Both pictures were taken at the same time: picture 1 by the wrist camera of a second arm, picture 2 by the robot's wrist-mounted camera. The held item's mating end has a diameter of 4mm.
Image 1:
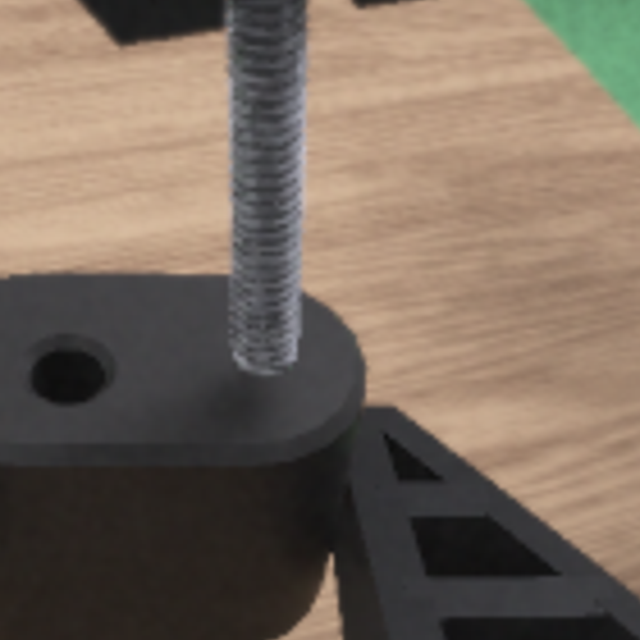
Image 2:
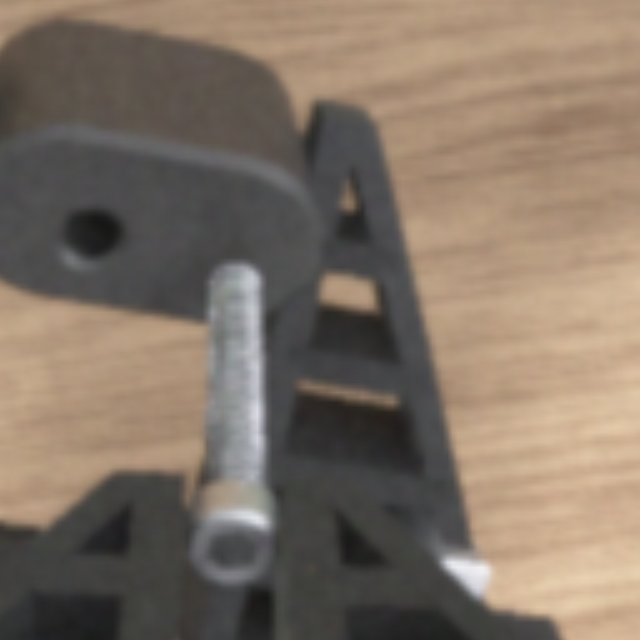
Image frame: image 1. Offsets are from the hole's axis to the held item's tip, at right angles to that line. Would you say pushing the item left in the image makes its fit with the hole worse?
No
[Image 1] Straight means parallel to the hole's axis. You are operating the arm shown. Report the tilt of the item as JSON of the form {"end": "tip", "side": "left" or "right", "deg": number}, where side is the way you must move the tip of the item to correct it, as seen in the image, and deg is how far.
{"end": "tip", "side": "left", "deg": 5}
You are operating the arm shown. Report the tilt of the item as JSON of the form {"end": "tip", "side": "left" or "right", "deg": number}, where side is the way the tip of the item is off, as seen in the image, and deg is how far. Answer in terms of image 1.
{"end": "tip", "side": "right", "deg": 5}
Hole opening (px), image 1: (67, 369)
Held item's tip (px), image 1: (264, 353)
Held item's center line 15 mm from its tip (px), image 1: (267, 159)
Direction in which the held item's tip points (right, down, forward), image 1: [0.08, 0.59, 0.80]
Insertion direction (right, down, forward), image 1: [0.00, 0.60, 0.80]
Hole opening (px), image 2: (91, 239)
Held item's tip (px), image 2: (235, 284)
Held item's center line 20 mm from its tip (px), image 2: (233, 440)
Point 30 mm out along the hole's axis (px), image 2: (92, 483)
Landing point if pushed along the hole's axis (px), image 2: (233, 270)
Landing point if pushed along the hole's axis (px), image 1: (261, 376)
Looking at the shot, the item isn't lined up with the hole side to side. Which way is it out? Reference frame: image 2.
Right
